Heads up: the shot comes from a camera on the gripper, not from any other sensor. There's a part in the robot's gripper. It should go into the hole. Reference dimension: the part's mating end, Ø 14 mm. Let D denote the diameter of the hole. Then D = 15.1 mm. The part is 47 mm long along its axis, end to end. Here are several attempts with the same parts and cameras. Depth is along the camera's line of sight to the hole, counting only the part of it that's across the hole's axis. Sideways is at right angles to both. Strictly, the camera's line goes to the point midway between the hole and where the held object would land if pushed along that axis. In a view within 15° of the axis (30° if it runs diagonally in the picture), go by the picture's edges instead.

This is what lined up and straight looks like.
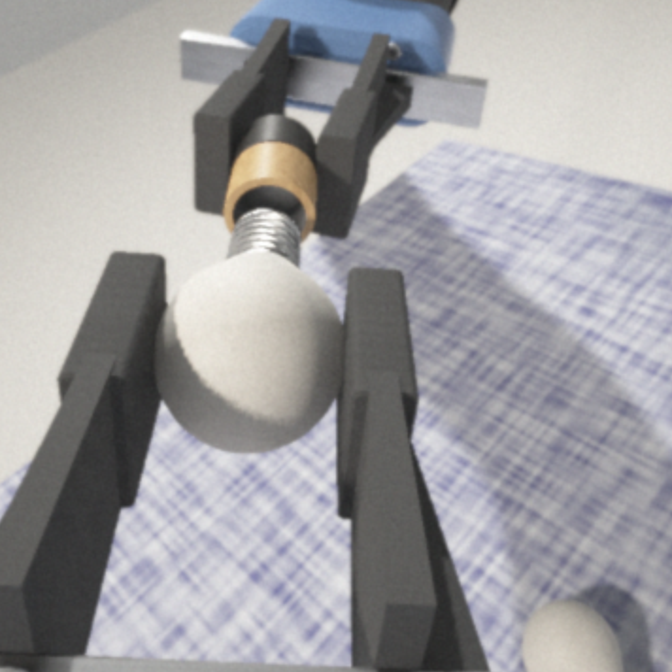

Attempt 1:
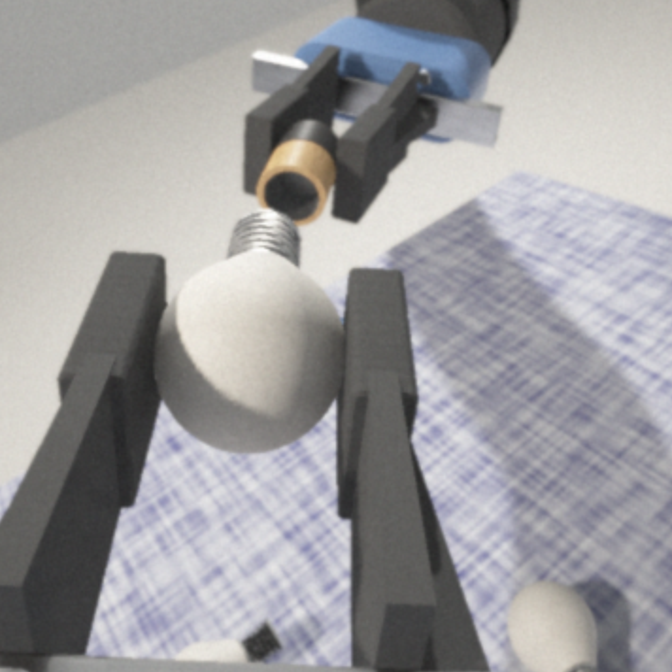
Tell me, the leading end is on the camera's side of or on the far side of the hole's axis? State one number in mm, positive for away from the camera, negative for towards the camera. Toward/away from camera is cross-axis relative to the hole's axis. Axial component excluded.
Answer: -18.6
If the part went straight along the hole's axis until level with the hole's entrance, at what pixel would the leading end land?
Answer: (312, 136)
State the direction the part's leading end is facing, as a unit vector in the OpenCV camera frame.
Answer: [0.00, -0.50, 0.87]

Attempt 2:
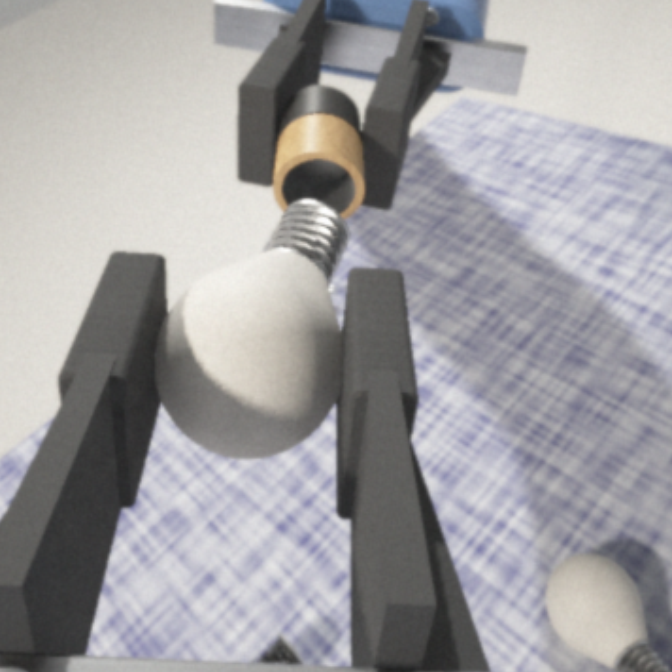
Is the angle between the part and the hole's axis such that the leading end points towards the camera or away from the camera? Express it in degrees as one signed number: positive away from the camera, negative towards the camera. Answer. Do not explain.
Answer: -8
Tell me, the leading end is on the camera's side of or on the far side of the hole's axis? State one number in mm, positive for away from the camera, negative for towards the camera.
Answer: 0.0
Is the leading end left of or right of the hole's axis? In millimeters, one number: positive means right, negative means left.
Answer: 0.0
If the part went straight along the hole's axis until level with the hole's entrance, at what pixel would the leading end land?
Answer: (318, 190)
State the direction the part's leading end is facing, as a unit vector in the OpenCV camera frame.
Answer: [0.31, -0.62, 0.72]

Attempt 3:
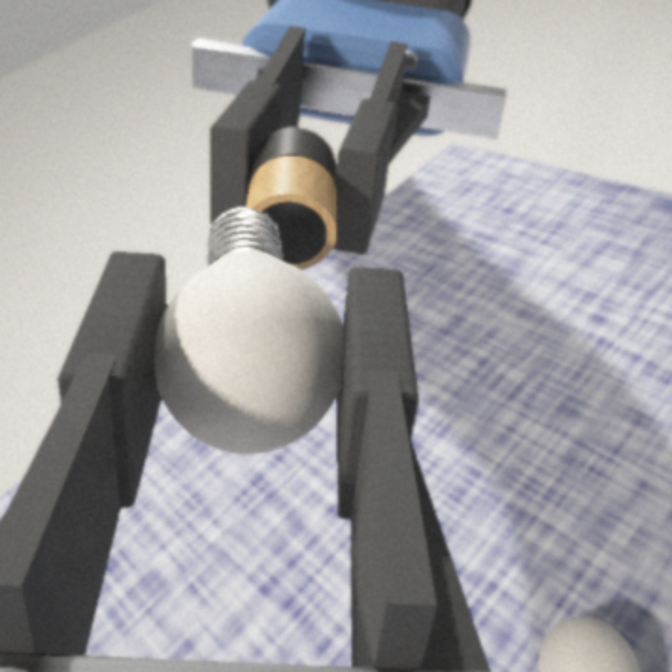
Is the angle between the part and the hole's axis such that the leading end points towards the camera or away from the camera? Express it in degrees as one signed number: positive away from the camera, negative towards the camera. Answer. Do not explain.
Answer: 0
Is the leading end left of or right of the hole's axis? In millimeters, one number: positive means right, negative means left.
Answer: -8.8
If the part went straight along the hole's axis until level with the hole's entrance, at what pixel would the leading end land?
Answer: (244, 228)
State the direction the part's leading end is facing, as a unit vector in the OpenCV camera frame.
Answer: [-0.14, -0.52, 0.84]
